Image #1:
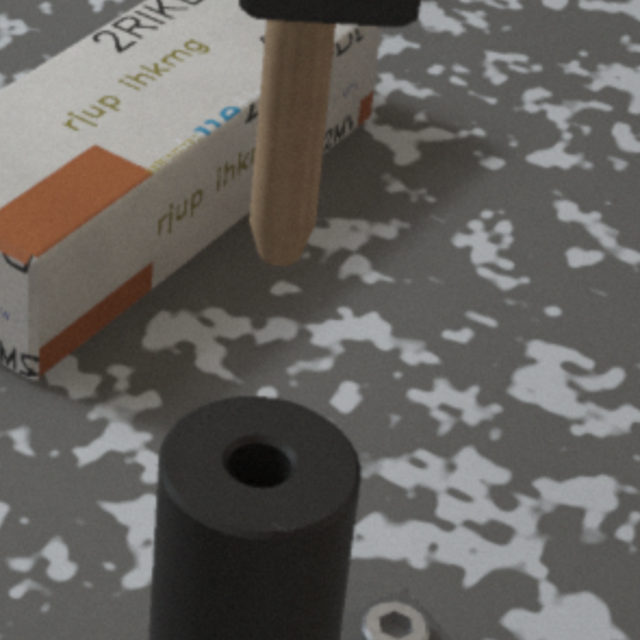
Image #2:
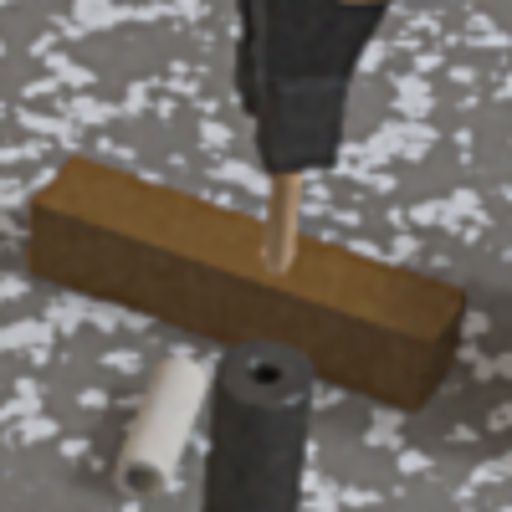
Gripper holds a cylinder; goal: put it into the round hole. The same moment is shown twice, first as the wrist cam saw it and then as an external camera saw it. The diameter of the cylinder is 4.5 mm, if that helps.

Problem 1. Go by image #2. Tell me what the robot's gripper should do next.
It's lined up and straight, so guide it straight in.
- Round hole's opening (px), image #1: (260, 460)
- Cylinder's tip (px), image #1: (279, 252)
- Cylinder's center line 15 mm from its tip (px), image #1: (296, 69)
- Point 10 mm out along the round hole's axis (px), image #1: (269, 357)
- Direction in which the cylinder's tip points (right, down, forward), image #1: [-0.05, 0.85, 0.53]
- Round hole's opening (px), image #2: (264, 371)
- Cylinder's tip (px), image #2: (276, 268)
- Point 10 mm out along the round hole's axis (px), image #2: (270, 319)
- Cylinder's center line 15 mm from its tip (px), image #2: (285, 184)
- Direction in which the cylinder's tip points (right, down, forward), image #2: [0.00, 0.70, 0.71]
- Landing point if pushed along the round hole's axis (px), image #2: (264, 372)
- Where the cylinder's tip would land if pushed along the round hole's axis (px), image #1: (260, 460)
